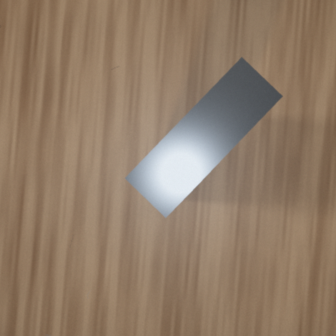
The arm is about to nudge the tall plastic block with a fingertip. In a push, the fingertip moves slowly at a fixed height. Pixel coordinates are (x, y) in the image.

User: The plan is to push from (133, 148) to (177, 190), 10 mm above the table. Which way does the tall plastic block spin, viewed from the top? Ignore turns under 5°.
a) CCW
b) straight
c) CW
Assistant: a
